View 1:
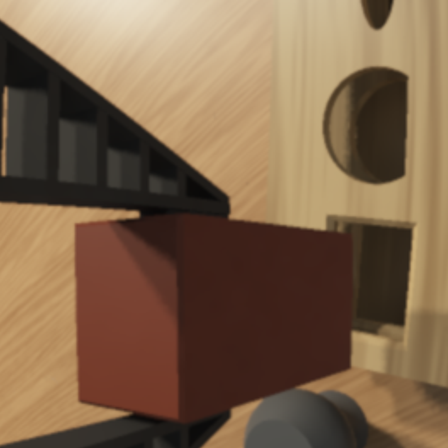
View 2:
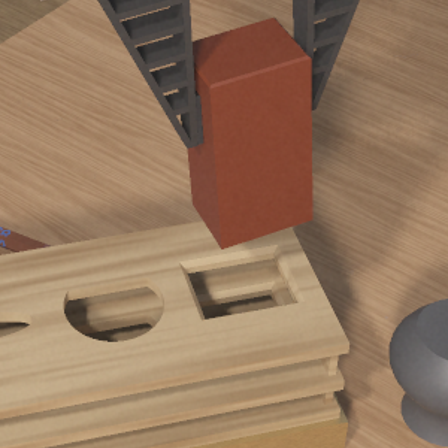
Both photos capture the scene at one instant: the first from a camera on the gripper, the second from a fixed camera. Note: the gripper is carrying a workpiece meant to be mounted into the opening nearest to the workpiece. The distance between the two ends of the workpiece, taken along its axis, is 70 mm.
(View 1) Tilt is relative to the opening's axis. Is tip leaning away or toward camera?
away
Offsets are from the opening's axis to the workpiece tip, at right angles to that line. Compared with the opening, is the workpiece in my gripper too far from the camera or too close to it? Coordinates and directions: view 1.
It's too far from the camera.
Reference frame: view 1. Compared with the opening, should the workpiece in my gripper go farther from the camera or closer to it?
It should go closer to the camera.
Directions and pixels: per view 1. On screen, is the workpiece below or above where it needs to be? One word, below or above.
below
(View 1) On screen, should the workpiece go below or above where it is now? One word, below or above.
above
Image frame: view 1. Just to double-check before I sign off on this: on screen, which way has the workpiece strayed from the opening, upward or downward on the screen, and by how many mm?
Downward, 1.5 mm
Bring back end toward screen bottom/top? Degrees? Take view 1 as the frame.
Toward screen bottom, 4°
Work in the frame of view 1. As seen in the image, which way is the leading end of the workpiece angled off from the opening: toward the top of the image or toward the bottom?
bottom
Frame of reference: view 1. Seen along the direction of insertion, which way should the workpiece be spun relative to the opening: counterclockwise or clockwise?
It should be spun clockwise.
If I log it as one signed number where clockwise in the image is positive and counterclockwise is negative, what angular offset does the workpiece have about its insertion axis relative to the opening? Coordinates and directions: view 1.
-7°
